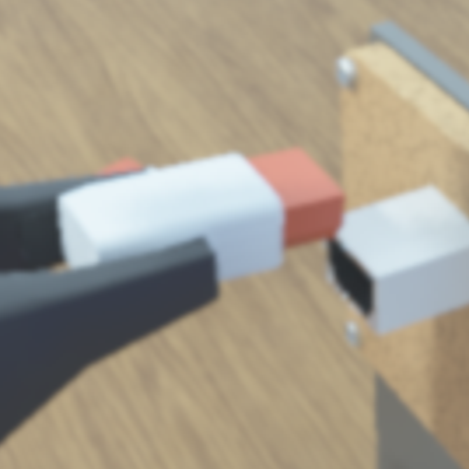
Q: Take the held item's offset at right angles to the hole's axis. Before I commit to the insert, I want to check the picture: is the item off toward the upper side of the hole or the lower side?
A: It's off toward the upper side in the picture.
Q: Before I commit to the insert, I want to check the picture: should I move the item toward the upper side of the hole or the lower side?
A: Move it toward the lower side in the picture.
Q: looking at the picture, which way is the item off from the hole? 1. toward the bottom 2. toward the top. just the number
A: 2
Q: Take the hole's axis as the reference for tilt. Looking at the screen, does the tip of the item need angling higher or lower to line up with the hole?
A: Higher
